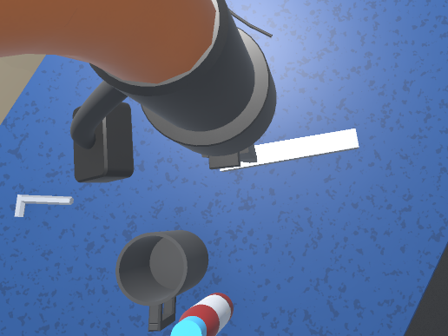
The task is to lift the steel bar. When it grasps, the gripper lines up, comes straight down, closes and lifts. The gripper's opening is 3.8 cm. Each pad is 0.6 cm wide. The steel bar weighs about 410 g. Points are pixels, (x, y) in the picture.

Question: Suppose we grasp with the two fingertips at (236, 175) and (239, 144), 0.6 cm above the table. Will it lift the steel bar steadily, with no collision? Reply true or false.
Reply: false
